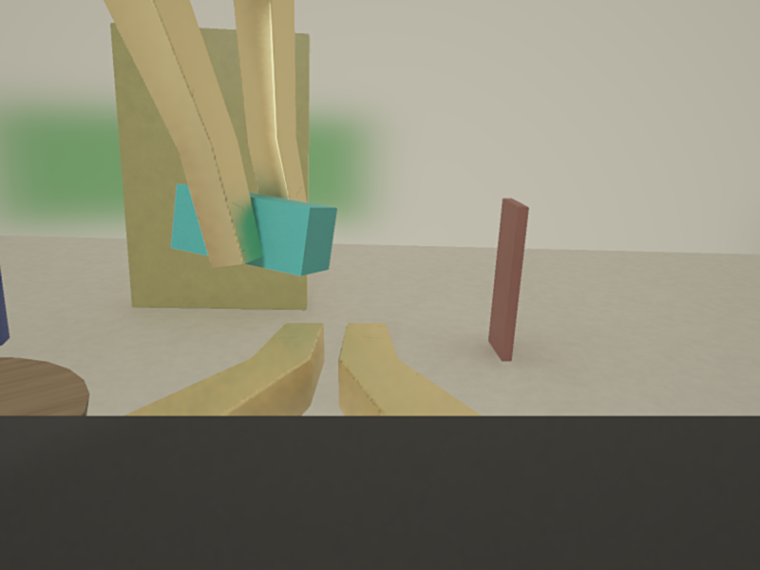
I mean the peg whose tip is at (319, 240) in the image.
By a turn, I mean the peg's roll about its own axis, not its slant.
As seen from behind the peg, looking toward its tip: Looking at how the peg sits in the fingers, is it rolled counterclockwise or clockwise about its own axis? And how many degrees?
counterclockwise, 8°
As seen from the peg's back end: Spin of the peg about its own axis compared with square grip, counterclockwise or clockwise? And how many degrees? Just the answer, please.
counterclockwise, 8°
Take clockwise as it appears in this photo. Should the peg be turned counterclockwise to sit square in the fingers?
yes
